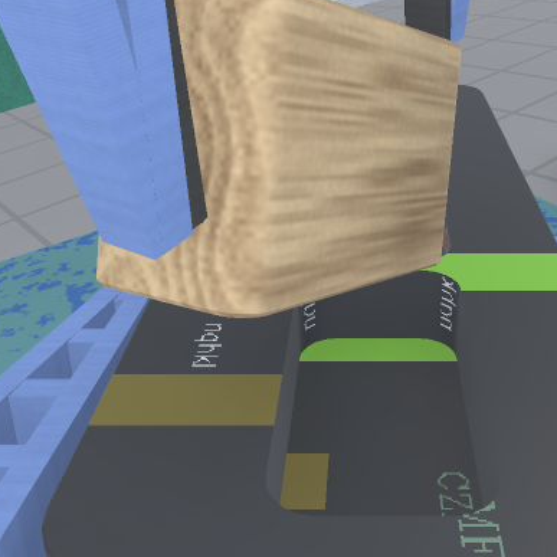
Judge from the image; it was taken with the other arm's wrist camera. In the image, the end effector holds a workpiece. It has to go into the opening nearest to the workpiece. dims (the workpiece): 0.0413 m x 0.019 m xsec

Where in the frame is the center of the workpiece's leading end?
(294,271)
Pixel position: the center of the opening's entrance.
(380,364)
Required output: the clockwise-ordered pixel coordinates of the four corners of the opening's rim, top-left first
(299,270), (456,270), (509,515), (259,515)
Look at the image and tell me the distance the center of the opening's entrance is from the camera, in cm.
9.1 cm
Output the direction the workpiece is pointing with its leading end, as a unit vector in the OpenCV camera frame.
[-0.09, 0.99, 0.09]
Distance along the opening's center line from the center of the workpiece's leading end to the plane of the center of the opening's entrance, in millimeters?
12.4 mm
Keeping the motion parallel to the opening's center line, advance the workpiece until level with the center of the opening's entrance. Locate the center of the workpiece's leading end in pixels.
(298,365)
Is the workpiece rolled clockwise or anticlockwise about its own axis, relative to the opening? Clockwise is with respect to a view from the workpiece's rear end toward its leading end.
clockwise
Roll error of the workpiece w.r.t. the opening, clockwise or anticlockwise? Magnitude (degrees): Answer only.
30° clockwise
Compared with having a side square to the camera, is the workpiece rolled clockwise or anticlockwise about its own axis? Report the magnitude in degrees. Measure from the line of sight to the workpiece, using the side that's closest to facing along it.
33° clockwise
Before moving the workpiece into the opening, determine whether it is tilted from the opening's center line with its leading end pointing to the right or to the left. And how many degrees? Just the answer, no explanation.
6° left
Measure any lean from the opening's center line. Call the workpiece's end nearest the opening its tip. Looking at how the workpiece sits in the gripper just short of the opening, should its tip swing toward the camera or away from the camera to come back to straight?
Its tip should swing 18° away from the camera.
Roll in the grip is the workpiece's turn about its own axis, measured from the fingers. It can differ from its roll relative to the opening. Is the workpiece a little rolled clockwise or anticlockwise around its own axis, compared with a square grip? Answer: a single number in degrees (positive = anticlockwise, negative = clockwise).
+1
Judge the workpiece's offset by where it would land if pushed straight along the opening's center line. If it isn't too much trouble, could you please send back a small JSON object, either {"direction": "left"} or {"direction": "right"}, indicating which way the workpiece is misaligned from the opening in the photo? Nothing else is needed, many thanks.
{"direction": "left"}
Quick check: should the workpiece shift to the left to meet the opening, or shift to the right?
It should shift to the right.
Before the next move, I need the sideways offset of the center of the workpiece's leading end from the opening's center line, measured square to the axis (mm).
9.5
